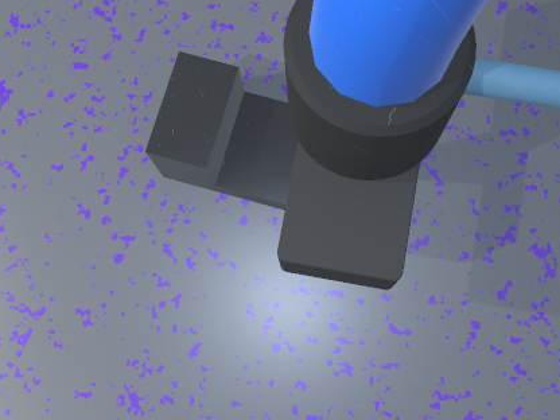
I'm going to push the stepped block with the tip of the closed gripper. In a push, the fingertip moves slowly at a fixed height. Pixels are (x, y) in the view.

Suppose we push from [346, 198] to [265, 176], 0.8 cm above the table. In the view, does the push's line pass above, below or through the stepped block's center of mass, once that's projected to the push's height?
Below it

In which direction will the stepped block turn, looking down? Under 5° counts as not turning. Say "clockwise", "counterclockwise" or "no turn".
clockwise
